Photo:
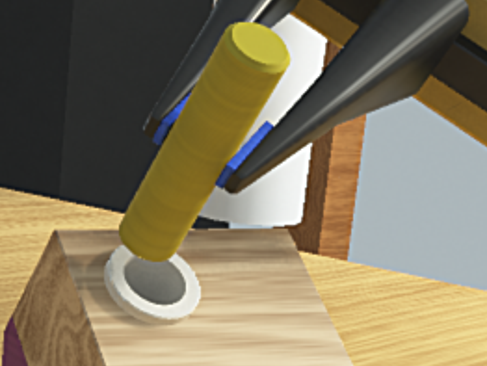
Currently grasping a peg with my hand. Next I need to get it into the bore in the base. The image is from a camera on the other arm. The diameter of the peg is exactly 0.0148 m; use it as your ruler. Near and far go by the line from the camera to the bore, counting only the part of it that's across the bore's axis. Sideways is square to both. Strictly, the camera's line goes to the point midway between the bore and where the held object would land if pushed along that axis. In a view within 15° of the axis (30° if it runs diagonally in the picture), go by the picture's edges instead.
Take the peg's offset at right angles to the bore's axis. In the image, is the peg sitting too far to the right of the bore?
No
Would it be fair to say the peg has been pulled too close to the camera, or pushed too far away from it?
pushed
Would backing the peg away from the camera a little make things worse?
Yes
